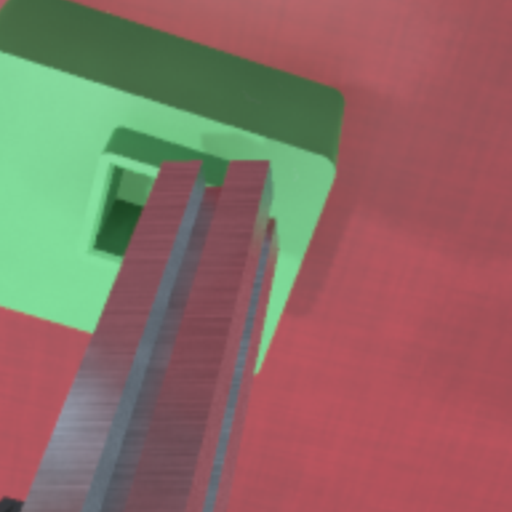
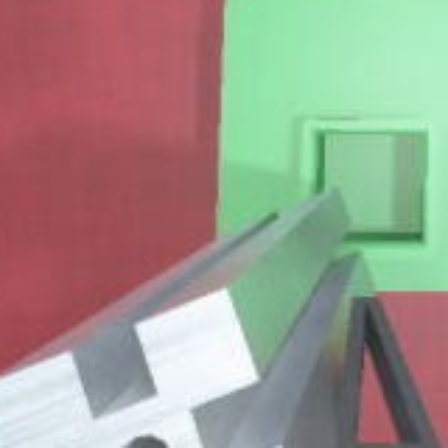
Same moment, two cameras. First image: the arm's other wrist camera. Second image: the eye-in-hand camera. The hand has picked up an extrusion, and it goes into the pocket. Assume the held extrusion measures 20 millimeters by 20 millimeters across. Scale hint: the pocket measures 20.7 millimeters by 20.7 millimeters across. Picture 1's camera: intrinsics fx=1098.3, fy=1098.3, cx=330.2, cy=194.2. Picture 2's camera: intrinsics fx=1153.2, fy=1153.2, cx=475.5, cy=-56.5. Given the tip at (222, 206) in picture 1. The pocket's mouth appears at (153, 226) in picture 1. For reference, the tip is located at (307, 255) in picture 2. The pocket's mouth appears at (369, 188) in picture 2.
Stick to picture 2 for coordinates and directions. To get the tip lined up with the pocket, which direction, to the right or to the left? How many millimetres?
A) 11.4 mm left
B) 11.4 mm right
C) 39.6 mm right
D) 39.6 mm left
B

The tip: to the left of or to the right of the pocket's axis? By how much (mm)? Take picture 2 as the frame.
11.4 mm left

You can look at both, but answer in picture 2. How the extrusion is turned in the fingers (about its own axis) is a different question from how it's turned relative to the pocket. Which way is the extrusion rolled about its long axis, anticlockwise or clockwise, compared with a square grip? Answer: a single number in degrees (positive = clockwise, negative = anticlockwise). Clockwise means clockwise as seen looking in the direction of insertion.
-22

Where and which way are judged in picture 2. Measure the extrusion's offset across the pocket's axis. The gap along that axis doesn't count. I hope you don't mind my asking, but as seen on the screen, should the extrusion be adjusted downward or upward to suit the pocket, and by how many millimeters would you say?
Upward, 12.3 mm

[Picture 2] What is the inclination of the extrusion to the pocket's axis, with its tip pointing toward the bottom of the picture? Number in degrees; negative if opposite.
0

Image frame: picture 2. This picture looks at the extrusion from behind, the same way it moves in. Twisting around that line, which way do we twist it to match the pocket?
Clockwise.

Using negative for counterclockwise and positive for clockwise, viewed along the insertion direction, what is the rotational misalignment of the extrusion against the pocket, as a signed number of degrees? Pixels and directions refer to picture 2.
-21°
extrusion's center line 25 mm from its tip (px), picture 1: (198, 286)
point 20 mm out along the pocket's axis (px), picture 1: (130, 288)
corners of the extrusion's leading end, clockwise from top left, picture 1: (162, 160), (270, 159), (279, 249), (177, 250)
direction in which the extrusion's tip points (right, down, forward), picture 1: [0.08, -0.53, 0.84]
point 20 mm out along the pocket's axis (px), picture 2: (365, 195)
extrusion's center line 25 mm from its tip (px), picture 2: (293, 273)
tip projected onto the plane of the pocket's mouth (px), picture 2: (309, 253)
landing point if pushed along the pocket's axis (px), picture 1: (225, 194)
